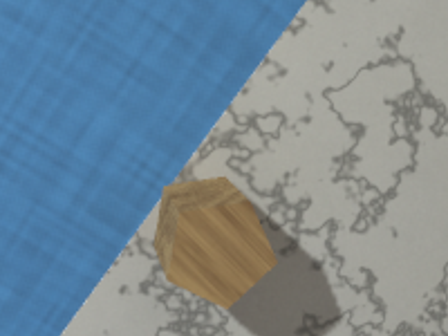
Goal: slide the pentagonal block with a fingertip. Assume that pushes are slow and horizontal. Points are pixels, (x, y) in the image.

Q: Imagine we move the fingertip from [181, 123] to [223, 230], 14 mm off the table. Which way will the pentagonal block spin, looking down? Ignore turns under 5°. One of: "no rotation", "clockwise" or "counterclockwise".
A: clockwise
